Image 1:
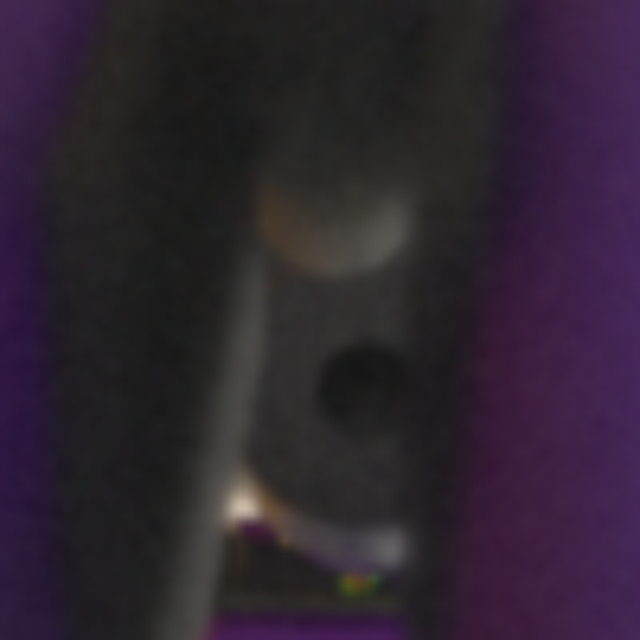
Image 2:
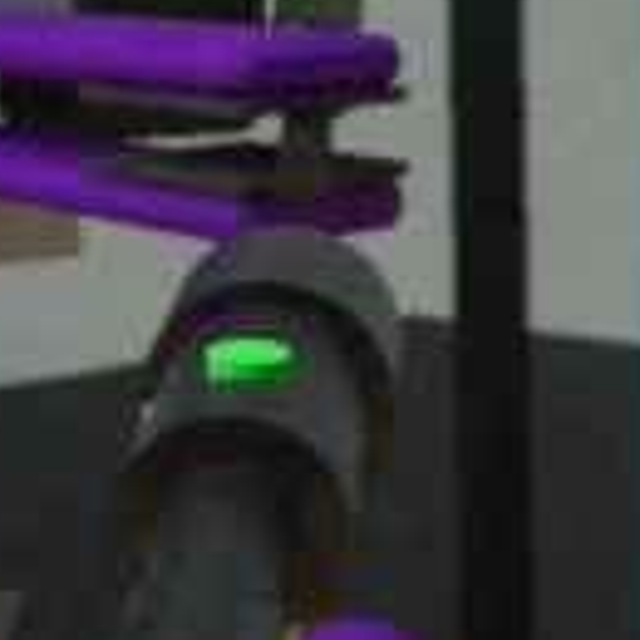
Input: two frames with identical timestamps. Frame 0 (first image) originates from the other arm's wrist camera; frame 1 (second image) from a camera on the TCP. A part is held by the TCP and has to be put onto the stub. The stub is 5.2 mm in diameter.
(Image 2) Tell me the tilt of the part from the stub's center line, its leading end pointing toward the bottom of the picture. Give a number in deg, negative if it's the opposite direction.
0
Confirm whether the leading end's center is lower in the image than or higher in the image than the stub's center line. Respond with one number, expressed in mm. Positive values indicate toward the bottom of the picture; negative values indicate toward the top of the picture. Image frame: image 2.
-1.8
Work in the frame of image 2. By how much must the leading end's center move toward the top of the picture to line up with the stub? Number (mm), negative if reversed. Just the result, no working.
-1.8
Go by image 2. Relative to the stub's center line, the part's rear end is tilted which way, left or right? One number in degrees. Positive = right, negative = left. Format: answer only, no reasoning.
-3
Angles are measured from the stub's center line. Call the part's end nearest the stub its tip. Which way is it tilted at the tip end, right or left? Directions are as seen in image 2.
right
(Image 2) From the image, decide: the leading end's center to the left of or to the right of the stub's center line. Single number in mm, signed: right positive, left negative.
0.2
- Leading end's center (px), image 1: [368, 391]
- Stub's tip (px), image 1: [335, 202]
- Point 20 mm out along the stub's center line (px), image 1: [334, 282]
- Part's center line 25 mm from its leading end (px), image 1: [364, 452]
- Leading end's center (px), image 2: [285, 336]
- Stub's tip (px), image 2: [301, 175]
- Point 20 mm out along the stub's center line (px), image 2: [297, 222]
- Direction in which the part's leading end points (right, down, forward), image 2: [0.06, -0.01, 1.00]
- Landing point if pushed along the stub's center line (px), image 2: [303, 156]
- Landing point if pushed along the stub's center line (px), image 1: [389, 200]
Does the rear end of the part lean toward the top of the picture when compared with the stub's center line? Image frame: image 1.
No
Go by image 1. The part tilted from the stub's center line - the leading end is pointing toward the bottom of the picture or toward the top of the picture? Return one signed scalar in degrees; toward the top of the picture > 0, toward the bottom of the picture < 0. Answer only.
3
